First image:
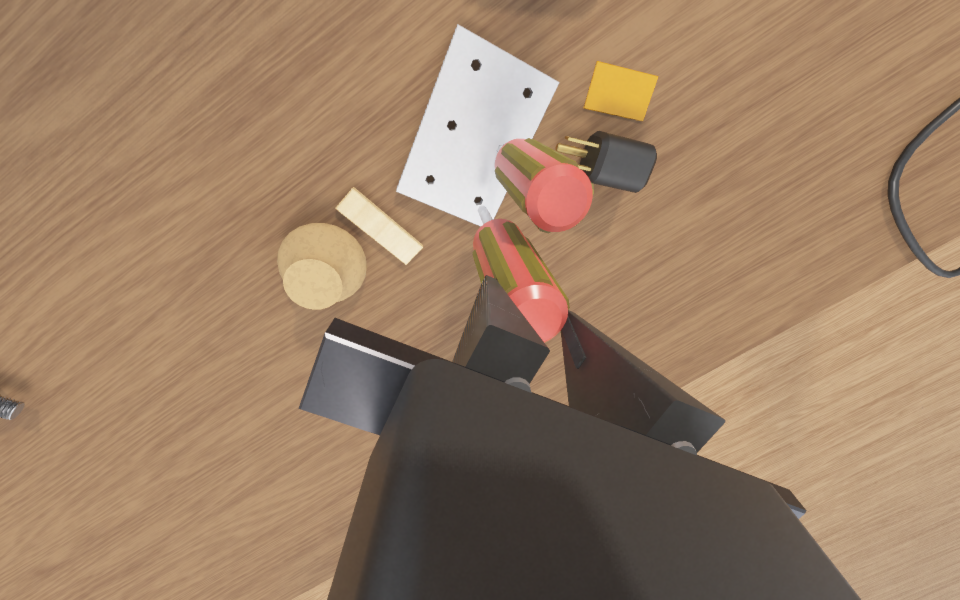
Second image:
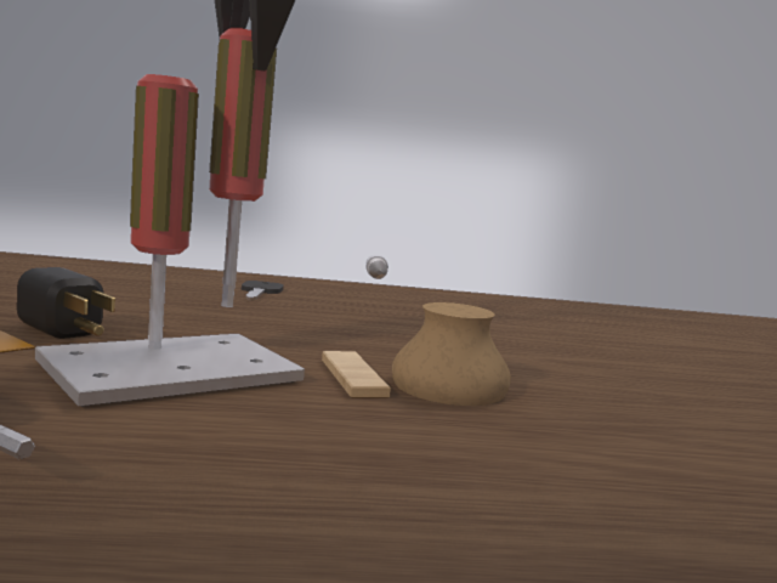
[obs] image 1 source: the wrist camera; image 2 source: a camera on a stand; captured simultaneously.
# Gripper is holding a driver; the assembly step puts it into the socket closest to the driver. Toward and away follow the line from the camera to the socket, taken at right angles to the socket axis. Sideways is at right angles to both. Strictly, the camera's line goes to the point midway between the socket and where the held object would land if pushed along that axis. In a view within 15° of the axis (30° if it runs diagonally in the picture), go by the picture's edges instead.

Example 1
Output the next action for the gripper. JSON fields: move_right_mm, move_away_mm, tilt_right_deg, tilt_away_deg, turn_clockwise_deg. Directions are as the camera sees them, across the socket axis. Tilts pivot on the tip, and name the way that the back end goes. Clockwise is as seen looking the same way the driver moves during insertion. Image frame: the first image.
{"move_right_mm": 0.3, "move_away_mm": -0.5, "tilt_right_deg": 0, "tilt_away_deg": -1, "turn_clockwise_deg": 0}
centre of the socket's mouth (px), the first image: (478, 200)
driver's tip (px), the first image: (482, 209)
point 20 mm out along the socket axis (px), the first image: (483, 210)
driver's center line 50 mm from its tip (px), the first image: (498, 242)
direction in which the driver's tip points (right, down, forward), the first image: [-0.14, -0.49, 0.86]
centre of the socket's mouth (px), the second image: (224, 342)
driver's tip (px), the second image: (227, 306)
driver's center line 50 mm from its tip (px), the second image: (236, 192)
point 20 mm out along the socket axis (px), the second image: (226, 298)
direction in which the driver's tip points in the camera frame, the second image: [-0.11, 0.98, 0.15]
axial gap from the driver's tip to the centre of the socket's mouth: 17 mm
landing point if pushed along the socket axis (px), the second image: (224, 342)
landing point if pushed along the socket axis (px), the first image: (478, 201)
